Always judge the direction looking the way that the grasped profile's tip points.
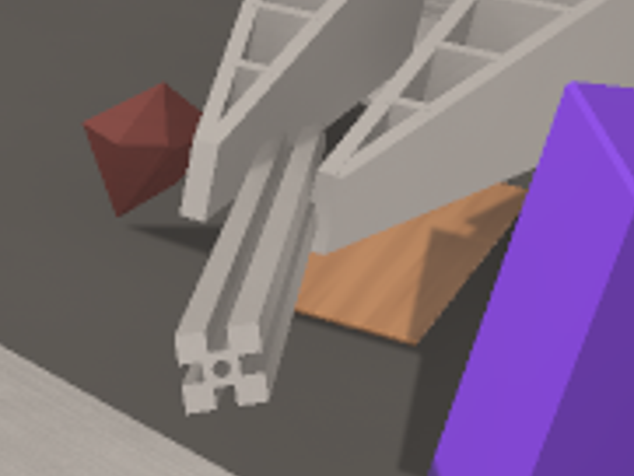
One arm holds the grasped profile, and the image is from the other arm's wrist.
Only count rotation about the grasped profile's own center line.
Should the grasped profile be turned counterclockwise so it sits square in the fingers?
Yes
